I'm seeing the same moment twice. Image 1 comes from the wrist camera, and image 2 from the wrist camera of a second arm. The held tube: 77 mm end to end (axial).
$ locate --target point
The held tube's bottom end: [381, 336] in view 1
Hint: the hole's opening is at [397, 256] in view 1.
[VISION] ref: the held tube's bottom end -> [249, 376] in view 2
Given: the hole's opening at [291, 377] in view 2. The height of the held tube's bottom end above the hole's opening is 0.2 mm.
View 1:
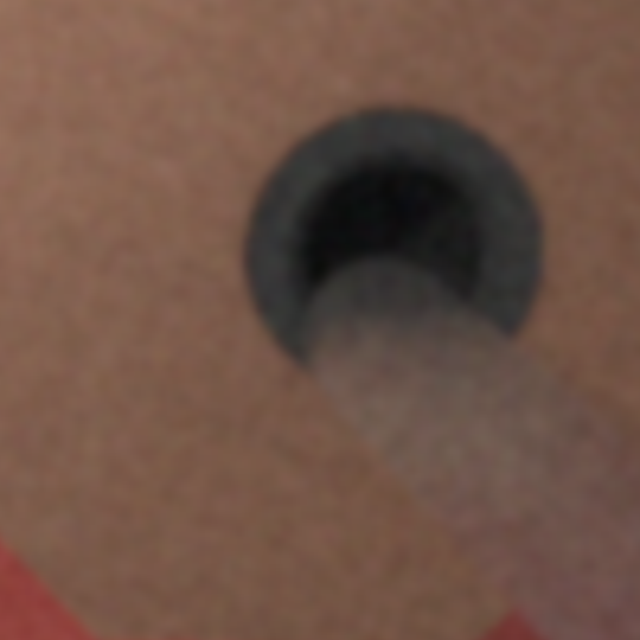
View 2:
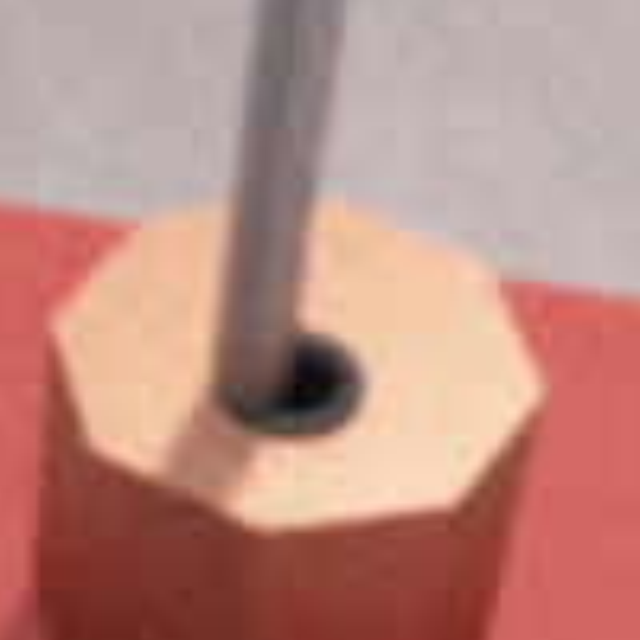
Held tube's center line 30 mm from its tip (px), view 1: [585, 535]
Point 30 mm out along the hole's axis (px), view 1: [606, 435]
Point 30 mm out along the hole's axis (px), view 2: [335, 80]
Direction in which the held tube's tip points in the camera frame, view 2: [-0.03, 0.61, 0.79]
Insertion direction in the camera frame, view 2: [-0.03, 0.61, 0.79]
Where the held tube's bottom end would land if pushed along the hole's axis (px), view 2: [249, 377]
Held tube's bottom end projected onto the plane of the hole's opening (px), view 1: [380, 336]
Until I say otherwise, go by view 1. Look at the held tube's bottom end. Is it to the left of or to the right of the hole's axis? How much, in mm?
Left, 1 mm
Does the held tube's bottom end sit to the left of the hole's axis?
Yes
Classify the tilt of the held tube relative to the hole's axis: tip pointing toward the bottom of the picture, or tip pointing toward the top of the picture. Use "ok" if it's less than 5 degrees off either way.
ok
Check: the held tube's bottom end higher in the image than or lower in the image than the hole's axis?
Lower
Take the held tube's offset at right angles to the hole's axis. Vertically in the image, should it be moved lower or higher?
Higher
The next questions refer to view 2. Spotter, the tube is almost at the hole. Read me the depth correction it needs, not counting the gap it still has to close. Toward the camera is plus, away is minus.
-1 mm
